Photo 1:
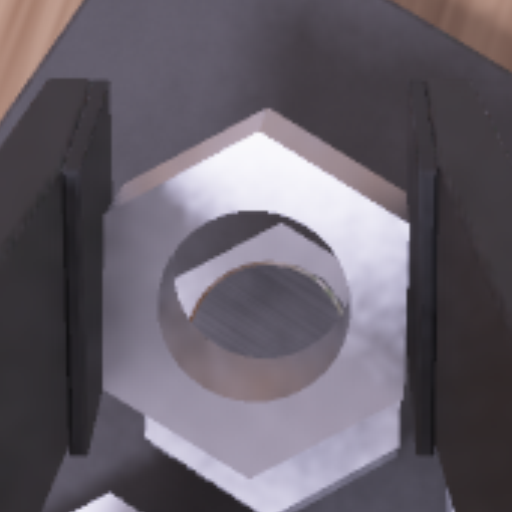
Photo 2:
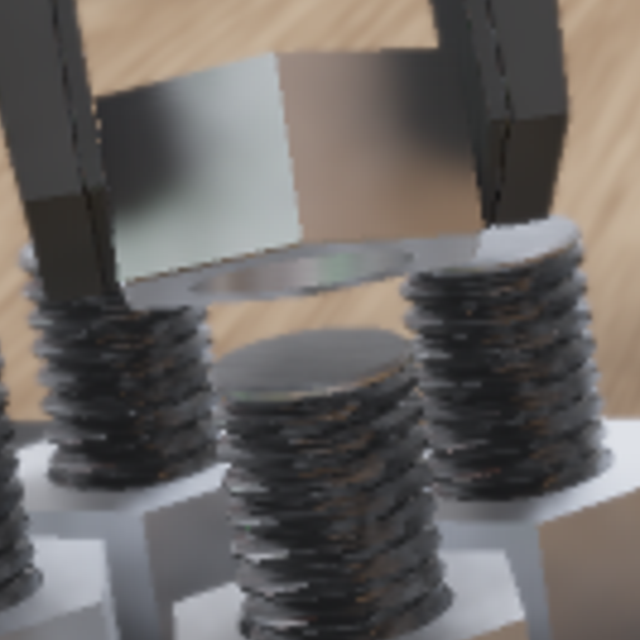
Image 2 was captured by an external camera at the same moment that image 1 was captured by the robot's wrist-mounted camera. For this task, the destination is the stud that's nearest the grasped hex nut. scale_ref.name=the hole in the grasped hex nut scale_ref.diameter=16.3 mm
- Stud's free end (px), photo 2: (310, 355)
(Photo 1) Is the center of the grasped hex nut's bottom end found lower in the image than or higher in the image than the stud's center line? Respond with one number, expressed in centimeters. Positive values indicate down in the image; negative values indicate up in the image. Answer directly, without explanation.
-0.56
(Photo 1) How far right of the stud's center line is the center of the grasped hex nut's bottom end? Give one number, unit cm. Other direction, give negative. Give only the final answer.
-0.01
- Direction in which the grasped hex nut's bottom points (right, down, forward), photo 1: [0.03, -0.05, 1.00]
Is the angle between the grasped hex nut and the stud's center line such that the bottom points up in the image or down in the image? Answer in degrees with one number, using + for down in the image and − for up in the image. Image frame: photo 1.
-21.9
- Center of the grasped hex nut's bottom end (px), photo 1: (263, 269)
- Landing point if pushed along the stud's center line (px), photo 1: (267, 282)
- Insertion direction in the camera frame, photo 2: [0.12, 0.97, 0.21]
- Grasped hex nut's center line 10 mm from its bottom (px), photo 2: (283, 138)
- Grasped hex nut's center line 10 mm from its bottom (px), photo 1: (256, 296)
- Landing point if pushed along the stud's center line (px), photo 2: (317, 375)
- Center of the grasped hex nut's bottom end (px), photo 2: (303, 273)
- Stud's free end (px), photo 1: (267, 342)
